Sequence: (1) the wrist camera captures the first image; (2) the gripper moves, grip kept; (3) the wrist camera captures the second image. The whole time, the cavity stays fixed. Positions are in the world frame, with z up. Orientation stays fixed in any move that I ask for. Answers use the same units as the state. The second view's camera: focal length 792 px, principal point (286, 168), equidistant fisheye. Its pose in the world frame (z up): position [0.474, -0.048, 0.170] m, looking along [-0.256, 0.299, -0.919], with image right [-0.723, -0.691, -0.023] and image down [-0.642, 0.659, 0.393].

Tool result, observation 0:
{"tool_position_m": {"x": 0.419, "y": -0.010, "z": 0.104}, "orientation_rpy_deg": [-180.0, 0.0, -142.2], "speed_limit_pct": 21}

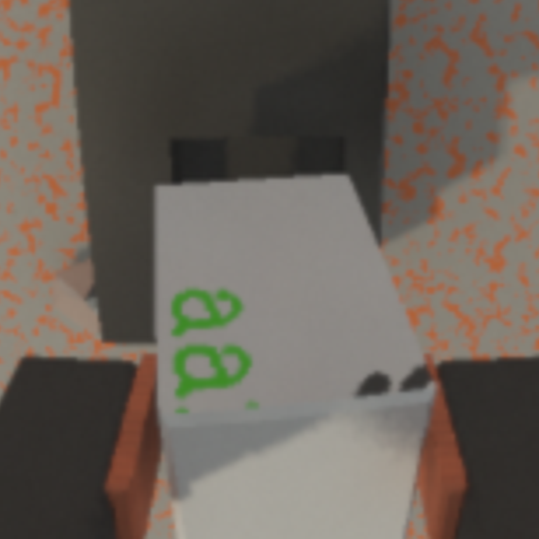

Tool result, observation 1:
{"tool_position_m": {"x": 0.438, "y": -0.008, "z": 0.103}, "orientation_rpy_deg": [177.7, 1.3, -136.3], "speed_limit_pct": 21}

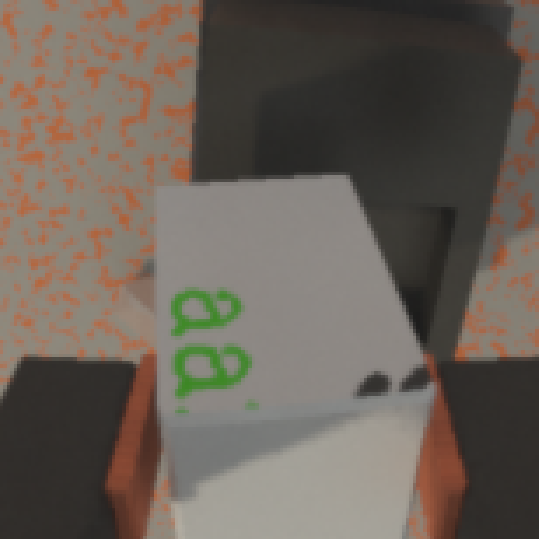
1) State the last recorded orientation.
[177.7, 1.3, -136.3]

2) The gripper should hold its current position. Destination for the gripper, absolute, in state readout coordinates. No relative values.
{"x": 0.438, "y": -0.008, "z": 0.103}
